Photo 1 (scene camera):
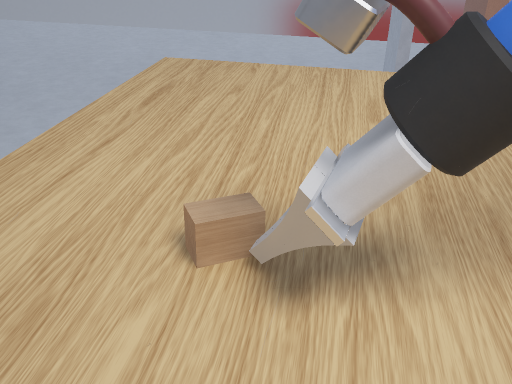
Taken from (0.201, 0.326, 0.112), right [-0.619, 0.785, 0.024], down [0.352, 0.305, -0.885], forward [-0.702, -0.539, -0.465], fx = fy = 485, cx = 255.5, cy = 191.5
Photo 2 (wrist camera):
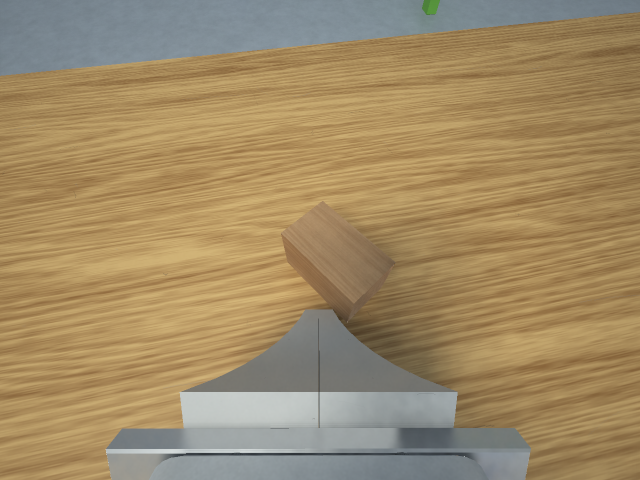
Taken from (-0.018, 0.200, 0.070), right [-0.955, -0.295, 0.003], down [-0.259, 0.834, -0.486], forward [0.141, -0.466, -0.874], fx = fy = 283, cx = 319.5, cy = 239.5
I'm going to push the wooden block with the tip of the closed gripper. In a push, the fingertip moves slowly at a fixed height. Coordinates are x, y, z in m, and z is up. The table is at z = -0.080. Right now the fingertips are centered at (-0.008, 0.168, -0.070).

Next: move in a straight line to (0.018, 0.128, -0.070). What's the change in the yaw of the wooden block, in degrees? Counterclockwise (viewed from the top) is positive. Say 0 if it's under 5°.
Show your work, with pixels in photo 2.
The push goes from (318, 319) to (296, 237).
In photo 2, it goes mostly up.
The center of mass is at (334, 262). Projected to the push's height, it's at (334, 267).
The push's line passes left of the center of mass.
Pushing up, left of the center of mass, turns it clockwise.
Answer: -22

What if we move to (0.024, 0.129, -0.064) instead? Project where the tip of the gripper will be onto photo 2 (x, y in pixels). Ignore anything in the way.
(285, 231)

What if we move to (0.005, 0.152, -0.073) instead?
(304, 284)
